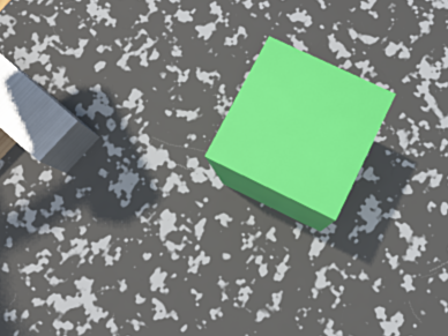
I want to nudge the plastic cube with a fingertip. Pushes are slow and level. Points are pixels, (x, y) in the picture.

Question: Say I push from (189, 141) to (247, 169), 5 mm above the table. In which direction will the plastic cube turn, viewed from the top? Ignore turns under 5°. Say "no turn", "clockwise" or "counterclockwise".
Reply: counterclockwise

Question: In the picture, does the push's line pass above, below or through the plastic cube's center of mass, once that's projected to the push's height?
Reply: Below it

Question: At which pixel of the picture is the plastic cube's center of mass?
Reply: (297, 144)

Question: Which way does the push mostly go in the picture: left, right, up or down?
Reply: right
